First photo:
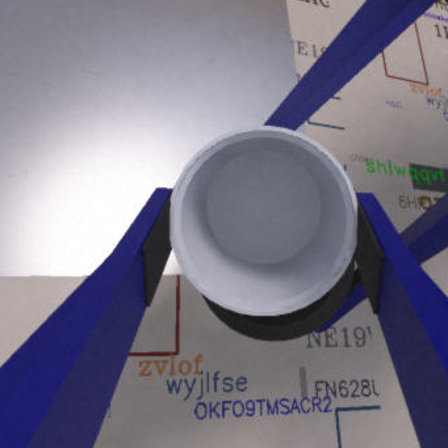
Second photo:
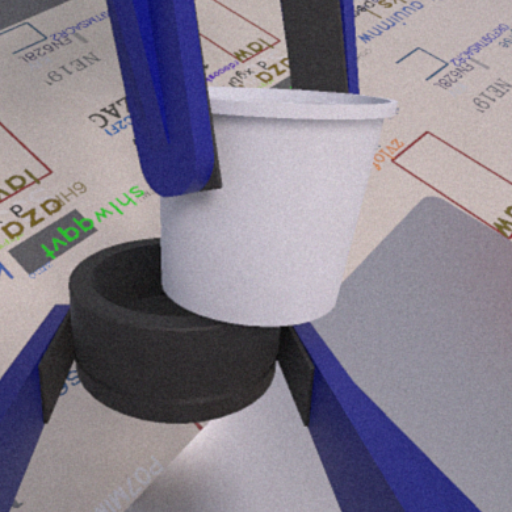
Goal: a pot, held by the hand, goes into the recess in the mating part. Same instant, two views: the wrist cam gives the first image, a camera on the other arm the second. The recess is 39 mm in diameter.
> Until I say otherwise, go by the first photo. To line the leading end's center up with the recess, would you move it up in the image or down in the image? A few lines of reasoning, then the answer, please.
Leading end at x=263, y=206, recess at x=275, y=262
Gap along the axis ≈ 1.7 mm
Pushed straight in, it lands at x=263, y=206
Its miss has a component of 55.9 px up in the image
Scale that way ≈ 3.26 px/mm
Offset = 55.9 / 3.26 = 17.1 mm
Final answer: down
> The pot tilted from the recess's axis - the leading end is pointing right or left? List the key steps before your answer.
Leading end at x=263, y=206
30 mm back along its center line: x=263, y=217
If it were straight, that would be at x=269, y=217
The difference has a component of 6.6 px left
At about 4.1 px/mm, that's 6.6 / 4.1 = 1.6 mm
Its tail end leans asin(1.6 / 30) = 3° that way, so its leading end points right
Final answer: right
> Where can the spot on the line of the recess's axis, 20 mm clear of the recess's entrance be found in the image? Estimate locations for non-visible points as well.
x=280, y=276
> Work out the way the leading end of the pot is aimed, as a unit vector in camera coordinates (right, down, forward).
[0.03, -0.01, 1.00]
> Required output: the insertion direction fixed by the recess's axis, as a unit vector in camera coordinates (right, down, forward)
[-0.03, -0.01, 1.00]
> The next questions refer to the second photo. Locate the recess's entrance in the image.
x=176, y=274
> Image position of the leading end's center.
x=247, y=285
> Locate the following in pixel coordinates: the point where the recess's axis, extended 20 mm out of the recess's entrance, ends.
x=177, y=188
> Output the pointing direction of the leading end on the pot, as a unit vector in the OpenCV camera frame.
[-0.04, 0.91, 0.41]
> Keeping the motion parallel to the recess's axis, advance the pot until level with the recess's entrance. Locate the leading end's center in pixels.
x=247, y=292
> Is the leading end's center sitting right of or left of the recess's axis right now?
right
